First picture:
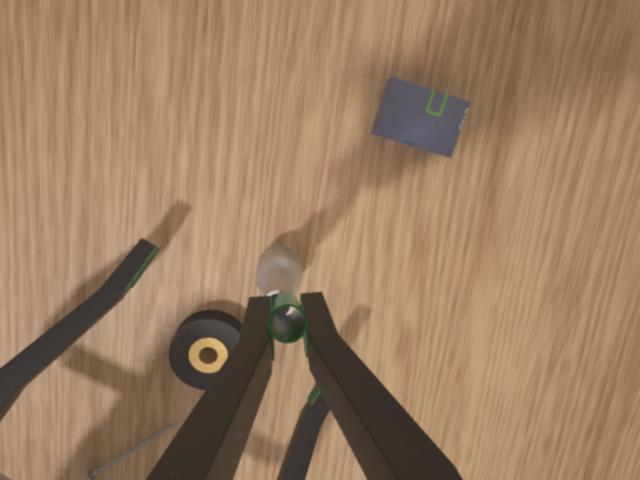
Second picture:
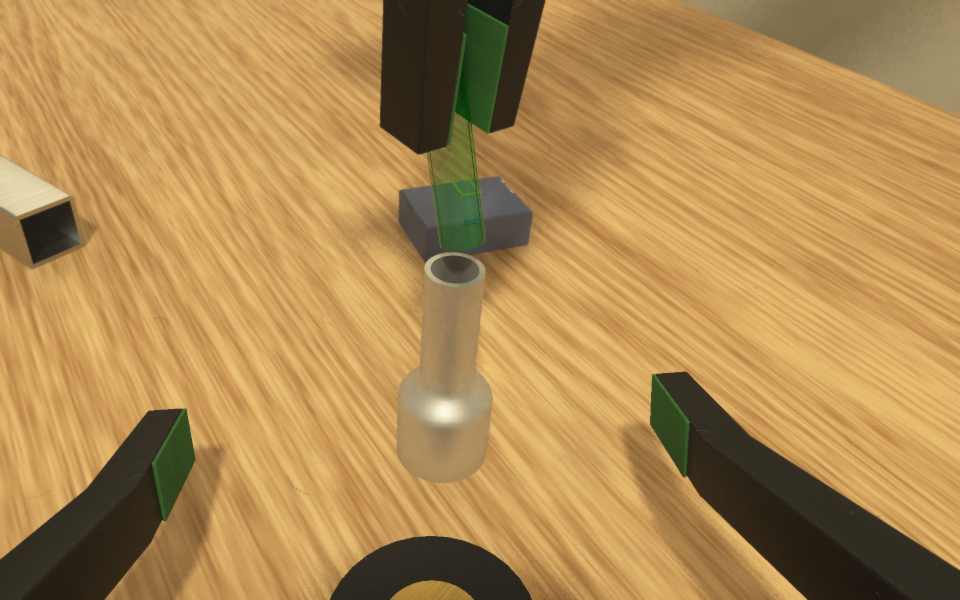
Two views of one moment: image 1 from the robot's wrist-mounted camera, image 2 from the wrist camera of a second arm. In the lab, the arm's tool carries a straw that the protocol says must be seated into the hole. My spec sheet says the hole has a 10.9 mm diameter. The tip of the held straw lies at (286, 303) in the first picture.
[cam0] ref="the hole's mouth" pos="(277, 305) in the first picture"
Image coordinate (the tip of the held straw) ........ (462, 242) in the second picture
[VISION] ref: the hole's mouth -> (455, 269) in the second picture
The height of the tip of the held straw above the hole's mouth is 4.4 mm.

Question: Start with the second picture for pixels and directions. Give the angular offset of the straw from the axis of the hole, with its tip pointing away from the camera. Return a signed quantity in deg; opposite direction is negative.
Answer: -14
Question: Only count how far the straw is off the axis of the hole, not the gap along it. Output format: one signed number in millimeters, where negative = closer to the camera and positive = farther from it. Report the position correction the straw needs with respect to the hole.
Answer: -4
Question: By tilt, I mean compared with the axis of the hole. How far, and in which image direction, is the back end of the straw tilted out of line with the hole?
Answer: 12° to the left
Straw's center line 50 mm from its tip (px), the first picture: (287, 314)
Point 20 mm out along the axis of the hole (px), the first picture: (277, 324)
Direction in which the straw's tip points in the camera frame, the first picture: [-0.07, 0.07, 0.99]
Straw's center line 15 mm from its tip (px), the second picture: (454, 177)
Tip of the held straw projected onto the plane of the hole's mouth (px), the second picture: (461, 259)
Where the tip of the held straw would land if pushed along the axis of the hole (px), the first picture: (286, 300)
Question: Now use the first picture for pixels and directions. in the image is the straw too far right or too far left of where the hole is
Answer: too far right
